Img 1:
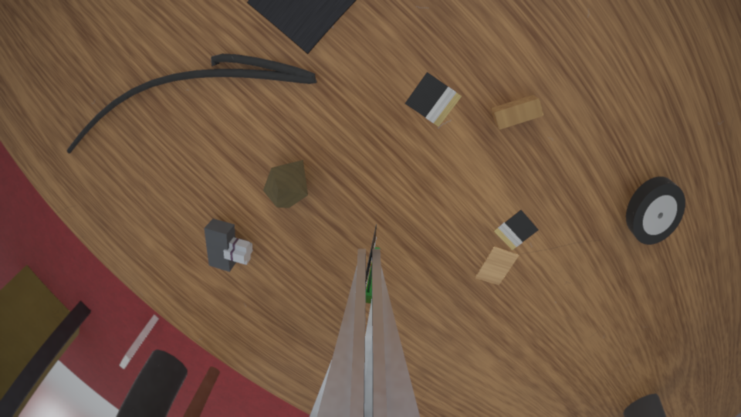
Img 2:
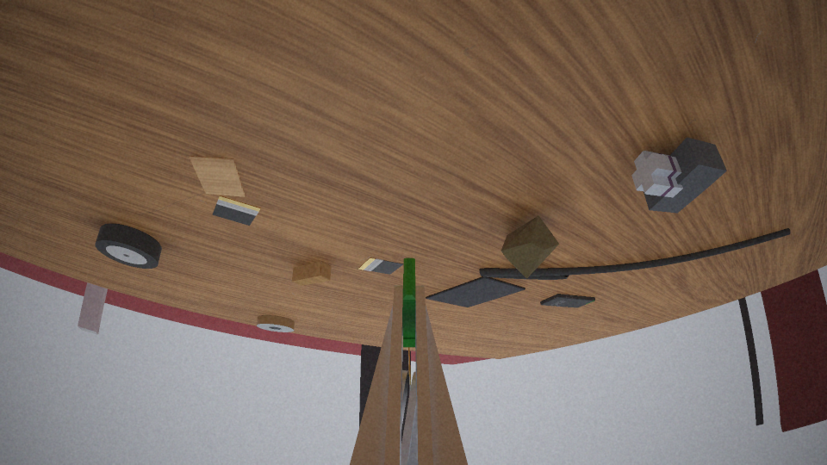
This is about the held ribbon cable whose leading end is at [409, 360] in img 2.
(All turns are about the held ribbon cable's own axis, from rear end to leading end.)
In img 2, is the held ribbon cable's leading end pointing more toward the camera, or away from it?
Toward
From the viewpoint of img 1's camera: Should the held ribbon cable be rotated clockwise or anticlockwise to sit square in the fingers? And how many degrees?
Anticlockwise, 11.4°
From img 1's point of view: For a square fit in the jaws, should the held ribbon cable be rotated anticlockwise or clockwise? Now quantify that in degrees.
Anticlockwise, 11.4°
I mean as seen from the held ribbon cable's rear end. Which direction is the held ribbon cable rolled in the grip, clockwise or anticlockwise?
Clockwise
